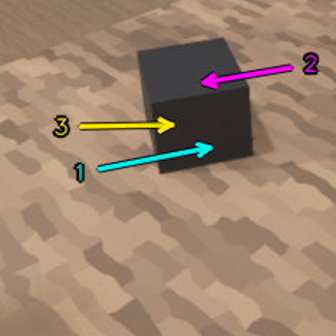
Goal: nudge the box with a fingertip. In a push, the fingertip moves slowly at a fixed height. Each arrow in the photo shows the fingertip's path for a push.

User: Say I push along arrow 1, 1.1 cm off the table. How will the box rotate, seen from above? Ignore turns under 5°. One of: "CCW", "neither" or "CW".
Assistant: CCW
